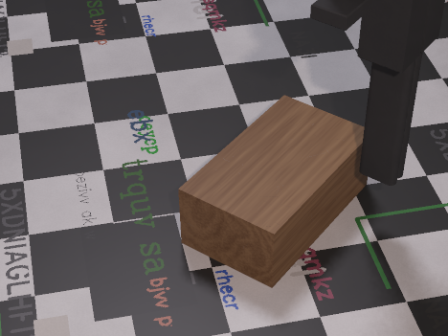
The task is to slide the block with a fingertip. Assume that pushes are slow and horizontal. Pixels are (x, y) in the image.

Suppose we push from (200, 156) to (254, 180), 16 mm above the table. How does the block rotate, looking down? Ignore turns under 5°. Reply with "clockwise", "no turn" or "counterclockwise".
no turn
